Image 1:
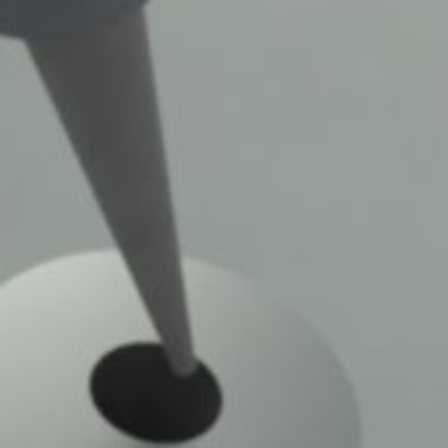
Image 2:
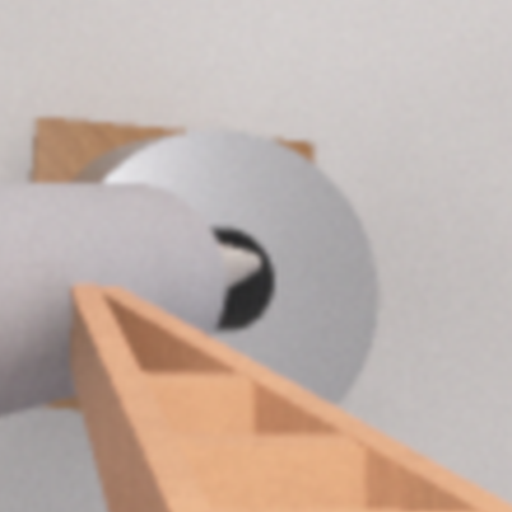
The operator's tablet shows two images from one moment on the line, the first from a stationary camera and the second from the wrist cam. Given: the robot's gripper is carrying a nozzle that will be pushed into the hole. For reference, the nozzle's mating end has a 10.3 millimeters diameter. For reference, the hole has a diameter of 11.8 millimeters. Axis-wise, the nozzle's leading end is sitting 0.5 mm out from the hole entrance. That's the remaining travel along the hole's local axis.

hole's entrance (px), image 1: (156, 392)
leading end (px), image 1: (184, 366)
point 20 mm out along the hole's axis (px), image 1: (197, 229)
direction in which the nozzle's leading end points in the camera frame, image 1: [0.13, 0.48, 0.87]
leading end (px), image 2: (251, 262)
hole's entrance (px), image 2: (223, 279)
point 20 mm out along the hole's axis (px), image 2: (249, 286)
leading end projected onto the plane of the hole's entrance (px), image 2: (251, 262)
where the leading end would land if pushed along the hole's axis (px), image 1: (183, 370)
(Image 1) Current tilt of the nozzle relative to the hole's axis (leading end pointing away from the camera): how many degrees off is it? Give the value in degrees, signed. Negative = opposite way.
11
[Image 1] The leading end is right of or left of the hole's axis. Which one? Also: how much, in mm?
1.8 mm right
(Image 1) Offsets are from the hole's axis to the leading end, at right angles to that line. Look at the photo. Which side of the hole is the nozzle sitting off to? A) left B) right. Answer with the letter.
B
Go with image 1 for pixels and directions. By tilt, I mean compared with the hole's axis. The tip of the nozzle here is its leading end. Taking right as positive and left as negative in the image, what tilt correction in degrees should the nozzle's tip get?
-18°
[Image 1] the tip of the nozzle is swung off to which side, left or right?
right
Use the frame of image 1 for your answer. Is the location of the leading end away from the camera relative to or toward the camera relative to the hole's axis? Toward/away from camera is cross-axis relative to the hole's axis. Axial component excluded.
away
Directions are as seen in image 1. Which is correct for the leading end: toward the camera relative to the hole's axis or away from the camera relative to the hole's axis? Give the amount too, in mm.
3.3 mm away
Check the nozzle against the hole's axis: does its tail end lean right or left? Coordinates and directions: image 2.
left
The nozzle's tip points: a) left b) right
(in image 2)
b
